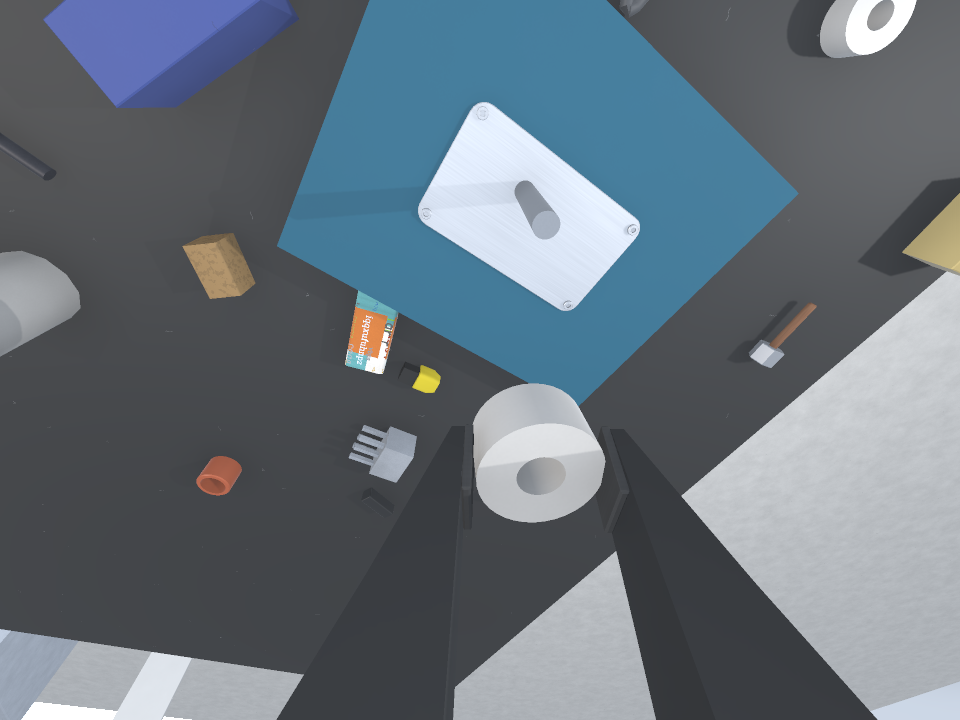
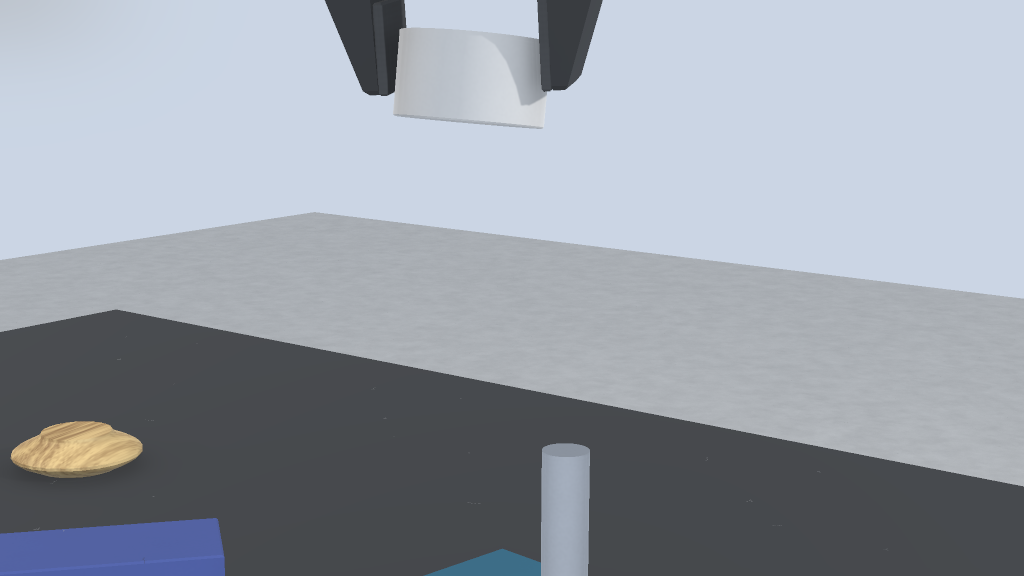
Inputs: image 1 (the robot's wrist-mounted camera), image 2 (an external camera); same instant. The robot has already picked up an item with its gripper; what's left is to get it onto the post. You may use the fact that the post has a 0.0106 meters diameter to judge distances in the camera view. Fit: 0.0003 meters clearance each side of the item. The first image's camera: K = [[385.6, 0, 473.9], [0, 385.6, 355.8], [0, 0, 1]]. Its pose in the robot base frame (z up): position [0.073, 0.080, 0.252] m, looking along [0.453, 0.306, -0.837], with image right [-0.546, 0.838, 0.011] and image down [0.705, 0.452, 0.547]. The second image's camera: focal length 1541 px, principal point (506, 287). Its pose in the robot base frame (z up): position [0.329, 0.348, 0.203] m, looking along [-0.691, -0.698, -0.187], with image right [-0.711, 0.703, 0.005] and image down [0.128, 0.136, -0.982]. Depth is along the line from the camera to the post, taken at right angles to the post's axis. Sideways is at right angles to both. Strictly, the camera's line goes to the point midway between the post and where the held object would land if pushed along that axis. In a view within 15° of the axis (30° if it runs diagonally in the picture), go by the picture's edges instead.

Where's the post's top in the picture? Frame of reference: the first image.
(546, 225)

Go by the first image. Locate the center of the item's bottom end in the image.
(527, 430)

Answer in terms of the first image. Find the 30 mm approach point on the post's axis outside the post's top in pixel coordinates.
(562, 250)

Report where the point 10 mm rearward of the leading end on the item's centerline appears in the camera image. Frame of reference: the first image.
(535, 456)

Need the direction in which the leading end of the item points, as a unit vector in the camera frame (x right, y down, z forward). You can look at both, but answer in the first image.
[-0.07, -0.45, 0.89]

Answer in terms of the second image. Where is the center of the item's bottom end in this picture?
(468, 122)

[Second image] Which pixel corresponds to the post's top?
(565, 450)

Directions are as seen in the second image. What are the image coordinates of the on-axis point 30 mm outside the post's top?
(567, 317)

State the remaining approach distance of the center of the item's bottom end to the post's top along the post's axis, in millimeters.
74.5 mm

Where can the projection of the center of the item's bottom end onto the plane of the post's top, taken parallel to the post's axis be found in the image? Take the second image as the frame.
(468, 492)

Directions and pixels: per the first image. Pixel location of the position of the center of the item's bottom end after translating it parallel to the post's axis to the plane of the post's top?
(504, 306)

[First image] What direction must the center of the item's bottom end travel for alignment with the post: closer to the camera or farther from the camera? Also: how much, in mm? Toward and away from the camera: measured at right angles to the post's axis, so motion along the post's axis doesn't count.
25.9 mm closer

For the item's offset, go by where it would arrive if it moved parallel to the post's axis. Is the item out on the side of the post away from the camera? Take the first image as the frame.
Yes

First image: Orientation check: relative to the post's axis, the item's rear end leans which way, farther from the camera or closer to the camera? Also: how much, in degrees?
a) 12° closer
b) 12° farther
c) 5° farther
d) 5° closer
d

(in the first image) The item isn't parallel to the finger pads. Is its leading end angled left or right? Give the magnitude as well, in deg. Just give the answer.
6° left

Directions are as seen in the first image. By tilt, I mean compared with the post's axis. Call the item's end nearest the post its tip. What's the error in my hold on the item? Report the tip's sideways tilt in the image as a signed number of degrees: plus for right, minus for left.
-6°

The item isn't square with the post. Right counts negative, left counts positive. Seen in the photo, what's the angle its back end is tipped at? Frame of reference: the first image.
-6°
